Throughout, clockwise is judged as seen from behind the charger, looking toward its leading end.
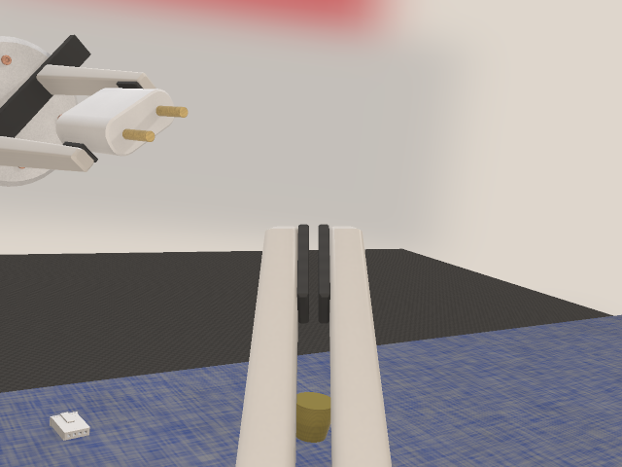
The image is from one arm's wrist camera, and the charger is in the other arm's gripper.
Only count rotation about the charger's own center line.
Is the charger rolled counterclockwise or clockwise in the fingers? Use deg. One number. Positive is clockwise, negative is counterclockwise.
-14.6
